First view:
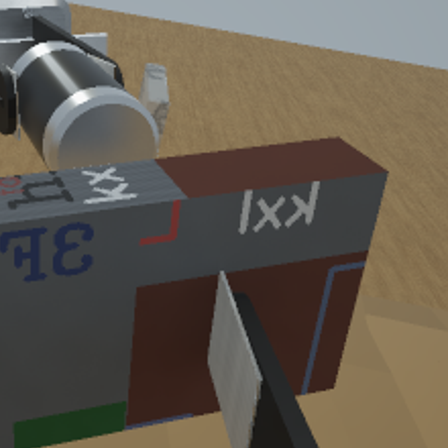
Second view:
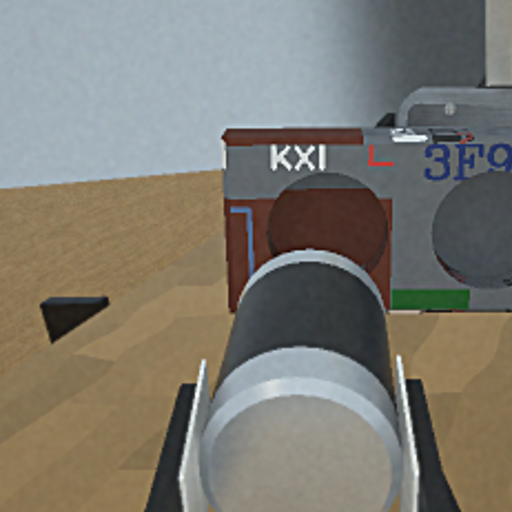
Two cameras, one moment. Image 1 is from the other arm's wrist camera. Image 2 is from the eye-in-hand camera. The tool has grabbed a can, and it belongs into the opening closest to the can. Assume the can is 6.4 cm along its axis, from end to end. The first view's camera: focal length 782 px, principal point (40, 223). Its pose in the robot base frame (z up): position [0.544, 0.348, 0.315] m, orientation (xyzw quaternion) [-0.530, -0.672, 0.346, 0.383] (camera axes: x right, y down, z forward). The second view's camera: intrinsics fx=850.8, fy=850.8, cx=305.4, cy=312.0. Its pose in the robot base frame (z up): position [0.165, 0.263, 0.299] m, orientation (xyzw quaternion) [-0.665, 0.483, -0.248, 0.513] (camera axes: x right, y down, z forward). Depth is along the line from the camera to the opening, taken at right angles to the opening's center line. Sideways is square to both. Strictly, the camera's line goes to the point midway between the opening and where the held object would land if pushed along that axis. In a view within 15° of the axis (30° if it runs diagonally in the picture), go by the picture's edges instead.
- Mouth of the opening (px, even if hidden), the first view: (184, 265)
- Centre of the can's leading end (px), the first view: (106, 152)
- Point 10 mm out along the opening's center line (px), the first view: (167, 242)
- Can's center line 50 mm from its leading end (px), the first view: (61, 98)
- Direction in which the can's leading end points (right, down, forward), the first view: [0.24, 0.45, -0.86]
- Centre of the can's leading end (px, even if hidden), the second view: (311, 315)
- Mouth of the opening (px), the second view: (327, 232)
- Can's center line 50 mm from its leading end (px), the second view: (302, 428)
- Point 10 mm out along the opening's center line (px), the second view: (327, 242)
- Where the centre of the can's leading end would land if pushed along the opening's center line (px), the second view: (314, 239)
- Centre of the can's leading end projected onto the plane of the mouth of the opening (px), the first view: (200, 270)
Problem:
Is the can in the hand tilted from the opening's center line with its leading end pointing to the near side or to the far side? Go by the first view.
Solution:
Near side
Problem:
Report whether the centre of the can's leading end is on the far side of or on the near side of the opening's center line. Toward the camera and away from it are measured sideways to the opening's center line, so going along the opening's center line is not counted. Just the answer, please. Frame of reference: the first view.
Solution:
Far side
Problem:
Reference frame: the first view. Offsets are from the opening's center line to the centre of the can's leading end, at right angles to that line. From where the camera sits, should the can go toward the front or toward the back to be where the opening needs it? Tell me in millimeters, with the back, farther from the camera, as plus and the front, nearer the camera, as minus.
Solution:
-4.0 mm
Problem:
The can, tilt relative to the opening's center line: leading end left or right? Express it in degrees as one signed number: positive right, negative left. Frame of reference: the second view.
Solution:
+1
